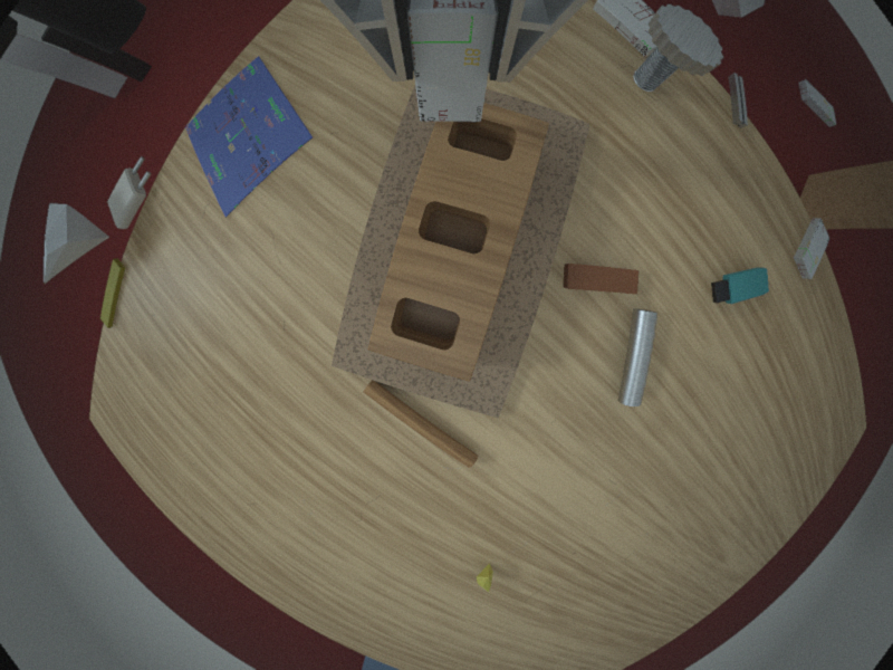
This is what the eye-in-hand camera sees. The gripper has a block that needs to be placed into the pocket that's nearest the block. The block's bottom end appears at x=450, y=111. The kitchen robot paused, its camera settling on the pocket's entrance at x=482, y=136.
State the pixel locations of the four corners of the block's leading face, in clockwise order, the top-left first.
x=423, y=102, x=477, y=102, x=478, y=121, x=422, y=120

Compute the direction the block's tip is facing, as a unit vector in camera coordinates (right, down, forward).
[0.00, 0.00, 1.00]

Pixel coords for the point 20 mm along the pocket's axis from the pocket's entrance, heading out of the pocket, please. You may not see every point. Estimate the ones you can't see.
x=485, y=116

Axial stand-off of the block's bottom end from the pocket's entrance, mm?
23.0 mm

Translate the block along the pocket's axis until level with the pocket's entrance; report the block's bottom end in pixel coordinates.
x=453, y=135

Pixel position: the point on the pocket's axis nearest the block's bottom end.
x=485, y=112

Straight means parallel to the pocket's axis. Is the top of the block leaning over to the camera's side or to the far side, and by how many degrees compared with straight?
To the far side, 10.9 degrees.

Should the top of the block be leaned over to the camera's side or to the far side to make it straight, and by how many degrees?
To the camera's side, 10.9 degrees.

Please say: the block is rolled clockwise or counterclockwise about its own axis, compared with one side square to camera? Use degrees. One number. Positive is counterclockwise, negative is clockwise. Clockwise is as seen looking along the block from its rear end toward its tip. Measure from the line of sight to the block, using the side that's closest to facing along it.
+1.0

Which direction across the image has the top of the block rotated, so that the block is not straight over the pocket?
Right

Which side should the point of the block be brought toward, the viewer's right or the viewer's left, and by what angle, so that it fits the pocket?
The viewer's right, 3.2°

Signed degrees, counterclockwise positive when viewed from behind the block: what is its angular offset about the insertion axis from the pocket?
+17.1

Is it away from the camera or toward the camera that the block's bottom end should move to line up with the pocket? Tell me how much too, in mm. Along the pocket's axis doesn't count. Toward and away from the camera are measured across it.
0.4 mm toward
